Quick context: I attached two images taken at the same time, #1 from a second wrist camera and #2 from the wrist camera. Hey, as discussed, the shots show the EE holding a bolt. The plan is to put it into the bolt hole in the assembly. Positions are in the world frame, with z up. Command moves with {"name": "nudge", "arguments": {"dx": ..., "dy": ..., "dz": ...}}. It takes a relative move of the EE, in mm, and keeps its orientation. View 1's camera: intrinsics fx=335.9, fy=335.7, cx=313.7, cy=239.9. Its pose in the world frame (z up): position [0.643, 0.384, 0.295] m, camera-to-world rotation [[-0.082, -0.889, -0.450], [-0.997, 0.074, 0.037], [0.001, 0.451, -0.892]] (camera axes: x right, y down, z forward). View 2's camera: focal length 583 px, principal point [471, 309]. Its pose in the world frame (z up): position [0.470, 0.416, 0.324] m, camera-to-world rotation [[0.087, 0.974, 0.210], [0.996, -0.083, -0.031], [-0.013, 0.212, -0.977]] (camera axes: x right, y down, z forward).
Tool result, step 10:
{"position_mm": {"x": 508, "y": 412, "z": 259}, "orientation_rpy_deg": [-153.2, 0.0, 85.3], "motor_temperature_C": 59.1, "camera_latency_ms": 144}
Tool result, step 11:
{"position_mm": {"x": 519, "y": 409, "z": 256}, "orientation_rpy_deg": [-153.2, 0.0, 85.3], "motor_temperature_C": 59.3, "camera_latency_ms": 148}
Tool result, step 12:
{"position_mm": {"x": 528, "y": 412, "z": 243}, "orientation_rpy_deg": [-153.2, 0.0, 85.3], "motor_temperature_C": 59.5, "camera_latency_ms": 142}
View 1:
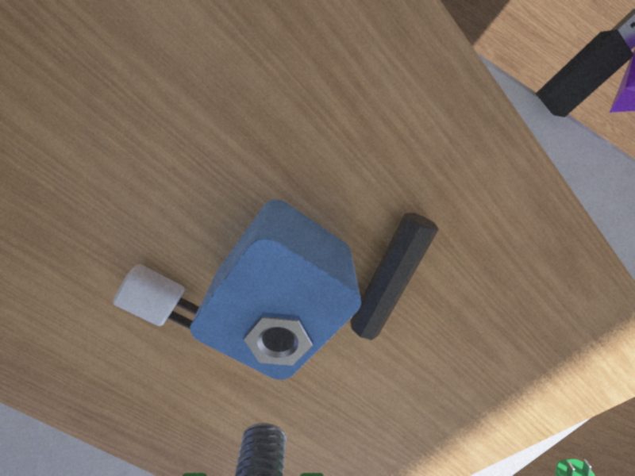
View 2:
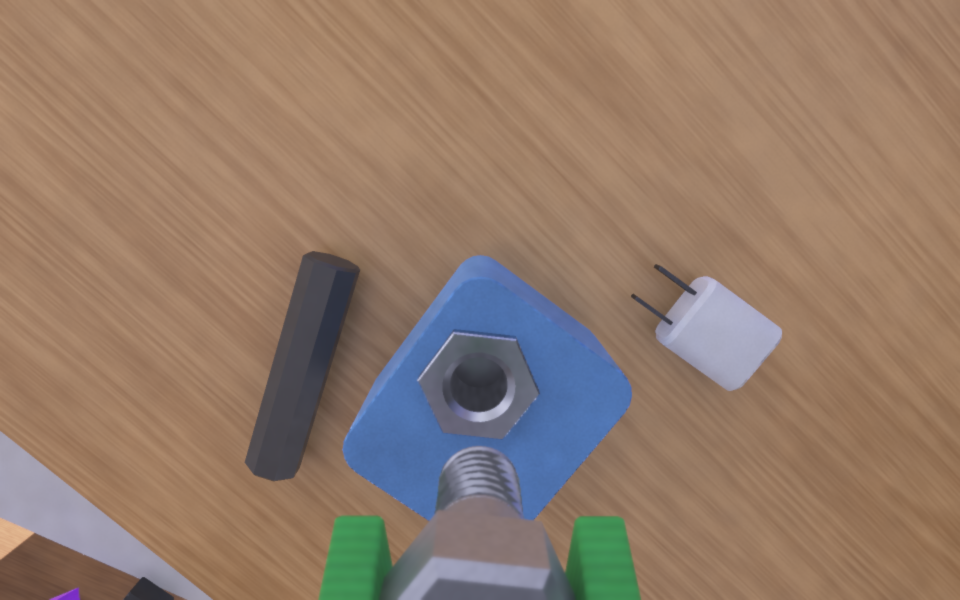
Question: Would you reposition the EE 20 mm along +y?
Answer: {"name": "nudge", "arguments": {"dx": 0, "dy": 20, "dz": 0}}

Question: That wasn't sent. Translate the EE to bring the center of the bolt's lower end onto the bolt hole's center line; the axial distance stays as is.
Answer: {"name": "nudge", "arguments": {"dx": -2, "dy": 0, "dz": 0}}

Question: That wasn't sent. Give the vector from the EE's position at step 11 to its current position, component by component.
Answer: {"x": 9, "y": 3, "z": -13}

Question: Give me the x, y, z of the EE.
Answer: {"x": 528, "y": 412, "z": 243}
